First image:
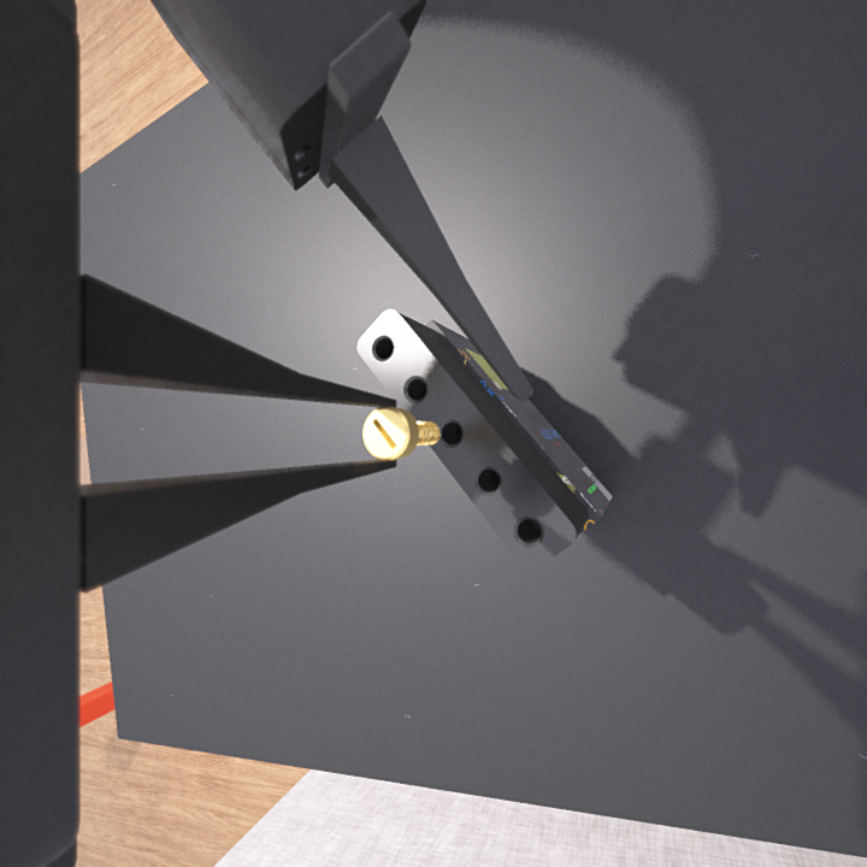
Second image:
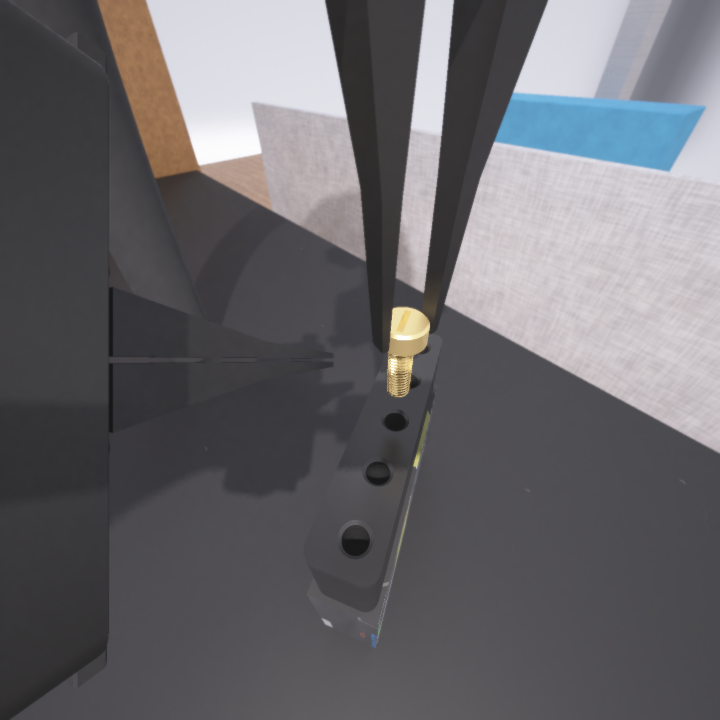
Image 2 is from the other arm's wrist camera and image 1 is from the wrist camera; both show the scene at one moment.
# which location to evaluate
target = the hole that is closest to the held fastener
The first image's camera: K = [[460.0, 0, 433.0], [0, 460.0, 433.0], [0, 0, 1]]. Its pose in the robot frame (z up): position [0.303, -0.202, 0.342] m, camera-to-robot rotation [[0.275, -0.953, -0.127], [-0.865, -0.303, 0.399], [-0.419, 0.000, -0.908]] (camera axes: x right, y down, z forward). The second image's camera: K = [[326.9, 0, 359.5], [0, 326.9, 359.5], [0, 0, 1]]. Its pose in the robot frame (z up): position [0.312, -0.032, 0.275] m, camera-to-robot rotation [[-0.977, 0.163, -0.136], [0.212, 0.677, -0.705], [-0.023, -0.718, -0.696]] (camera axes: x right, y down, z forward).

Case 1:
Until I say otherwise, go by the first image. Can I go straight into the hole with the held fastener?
Yes. It's lined up and straight, so push it straight in.
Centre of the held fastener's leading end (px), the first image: (430, 433)
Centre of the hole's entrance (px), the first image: (450, 433)
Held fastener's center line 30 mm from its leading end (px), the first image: (395, 433)
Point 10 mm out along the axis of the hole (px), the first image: (442, 433)
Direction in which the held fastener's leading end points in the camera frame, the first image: [0.42, 0.00, 0.91]
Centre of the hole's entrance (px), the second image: (395, 419)
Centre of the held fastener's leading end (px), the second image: (397, 389)
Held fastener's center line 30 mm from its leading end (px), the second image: (402, 337)
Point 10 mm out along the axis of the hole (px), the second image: (396, 407)
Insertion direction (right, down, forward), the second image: [0.02, 0.72, 0.70]
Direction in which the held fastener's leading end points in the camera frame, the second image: [0.02, 0.72, 0.70]
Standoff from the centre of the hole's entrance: 23 mm
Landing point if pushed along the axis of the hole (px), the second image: (395, 419)
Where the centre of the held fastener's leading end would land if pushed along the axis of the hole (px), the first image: (450, 433)
